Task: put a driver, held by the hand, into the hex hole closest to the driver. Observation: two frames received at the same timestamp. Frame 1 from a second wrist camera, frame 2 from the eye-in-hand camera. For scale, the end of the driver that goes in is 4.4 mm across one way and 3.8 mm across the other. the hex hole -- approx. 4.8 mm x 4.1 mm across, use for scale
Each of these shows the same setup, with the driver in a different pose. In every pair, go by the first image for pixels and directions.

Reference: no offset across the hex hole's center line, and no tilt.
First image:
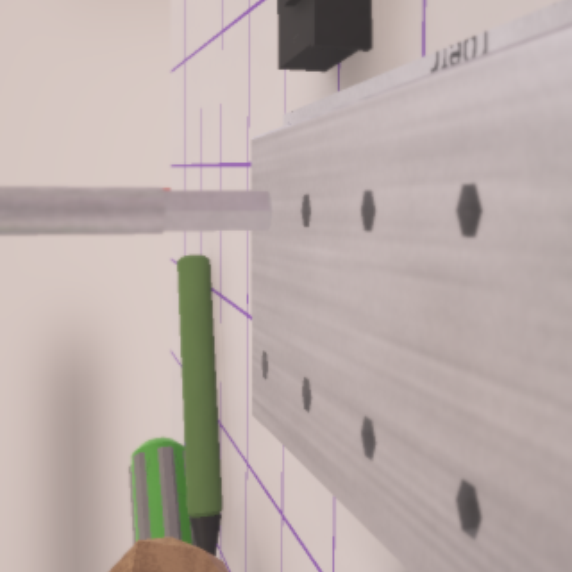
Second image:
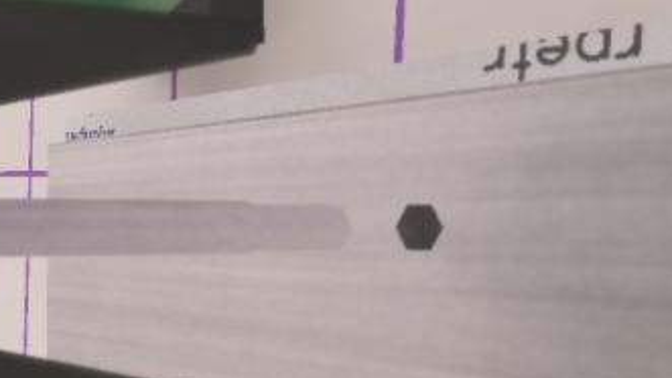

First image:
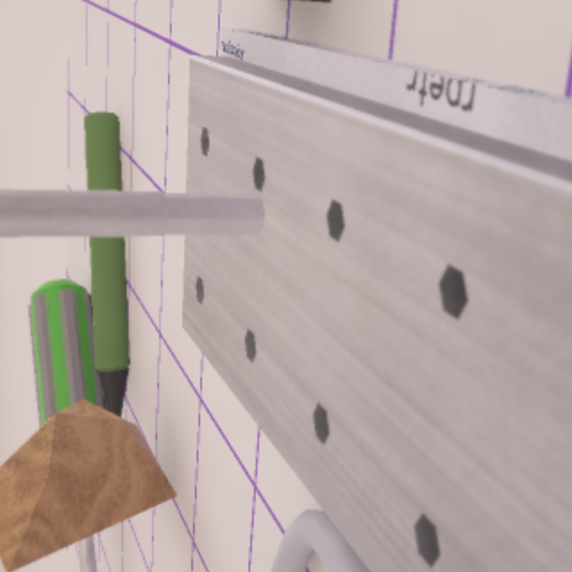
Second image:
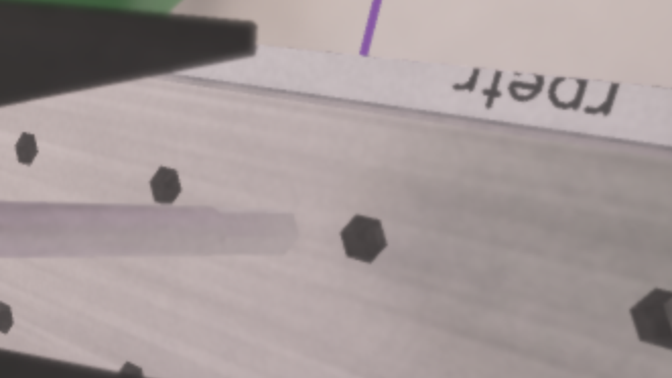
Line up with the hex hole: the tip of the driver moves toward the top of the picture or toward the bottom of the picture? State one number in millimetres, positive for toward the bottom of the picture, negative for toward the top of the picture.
1
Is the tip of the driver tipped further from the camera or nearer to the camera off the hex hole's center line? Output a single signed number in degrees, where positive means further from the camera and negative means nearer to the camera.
1
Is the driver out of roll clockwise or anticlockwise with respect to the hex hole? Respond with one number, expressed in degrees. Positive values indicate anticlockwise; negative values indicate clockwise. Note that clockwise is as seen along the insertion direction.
2

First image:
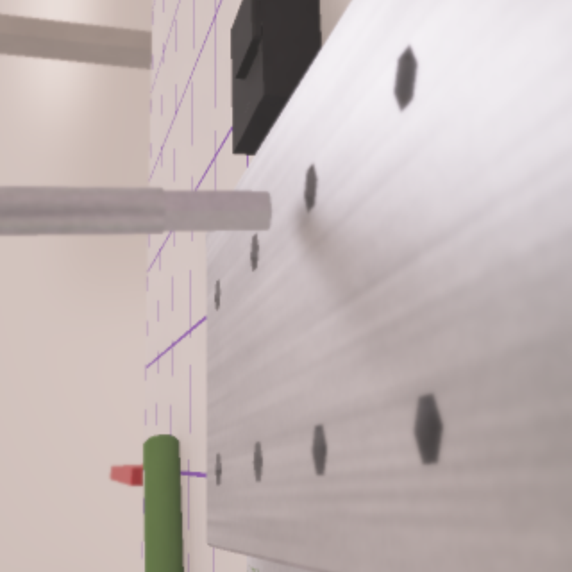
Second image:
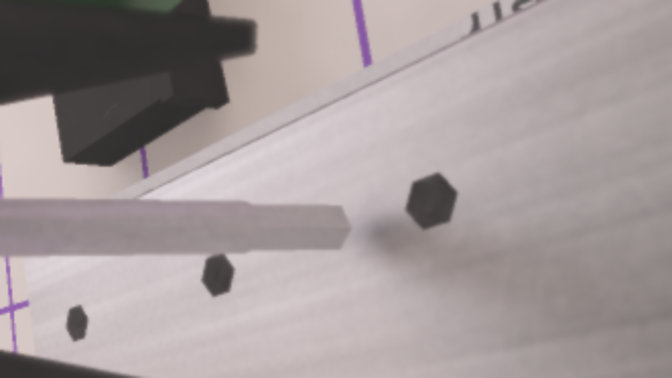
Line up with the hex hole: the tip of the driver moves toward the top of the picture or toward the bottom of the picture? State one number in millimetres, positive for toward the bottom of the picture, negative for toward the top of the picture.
-2
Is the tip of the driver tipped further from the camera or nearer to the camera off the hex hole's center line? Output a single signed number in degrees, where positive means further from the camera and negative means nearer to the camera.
0
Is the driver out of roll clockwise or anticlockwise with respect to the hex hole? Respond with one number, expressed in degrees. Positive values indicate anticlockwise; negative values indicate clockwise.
-17

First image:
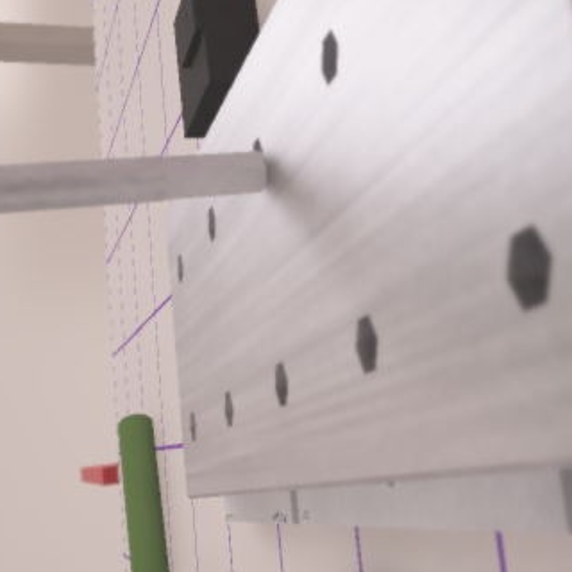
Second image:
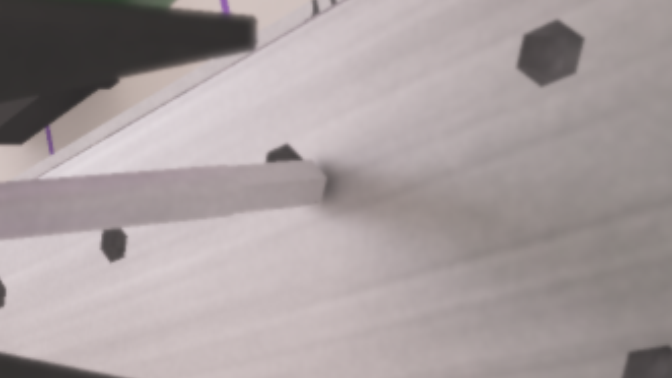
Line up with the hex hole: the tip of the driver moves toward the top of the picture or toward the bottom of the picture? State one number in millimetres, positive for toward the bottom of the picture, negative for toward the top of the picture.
-1
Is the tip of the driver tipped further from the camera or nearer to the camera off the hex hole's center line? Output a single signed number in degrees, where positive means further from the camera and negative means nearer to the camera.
1
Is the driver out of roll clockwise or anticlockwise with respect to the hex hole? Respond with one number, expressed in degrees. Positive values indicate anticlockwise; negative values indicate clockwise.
-7

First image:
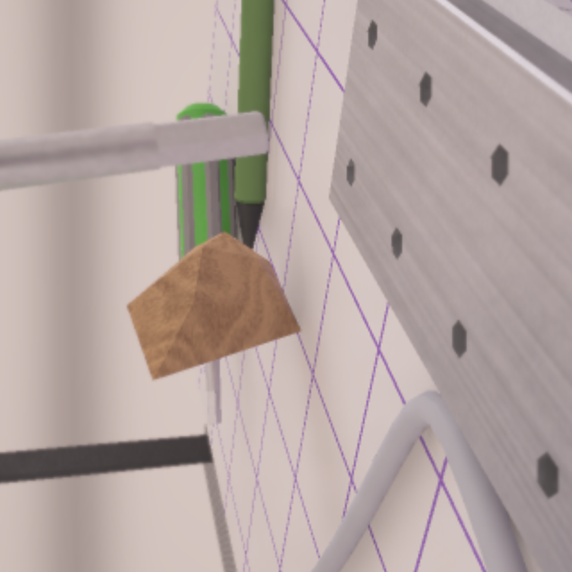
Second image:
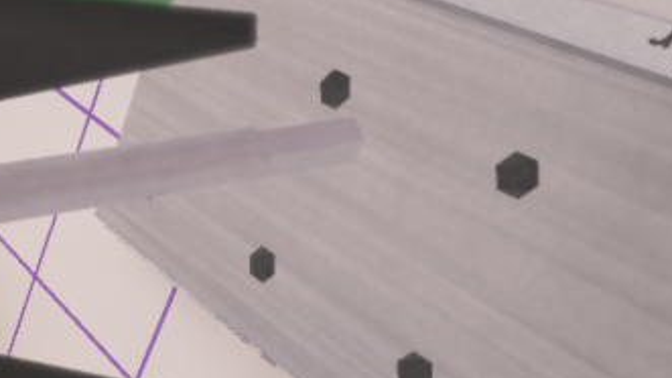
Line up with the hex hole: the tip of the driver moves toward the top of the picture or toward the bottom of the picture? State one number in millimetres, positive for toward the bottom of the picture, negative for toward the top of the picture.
3
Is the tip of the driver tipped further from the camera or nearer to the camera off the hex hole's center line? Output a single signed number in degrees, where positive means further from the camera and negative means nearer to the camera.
-2
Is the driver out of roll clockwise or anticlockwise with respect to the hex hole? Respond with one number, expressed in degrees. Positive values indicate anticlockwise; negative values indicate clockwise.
18
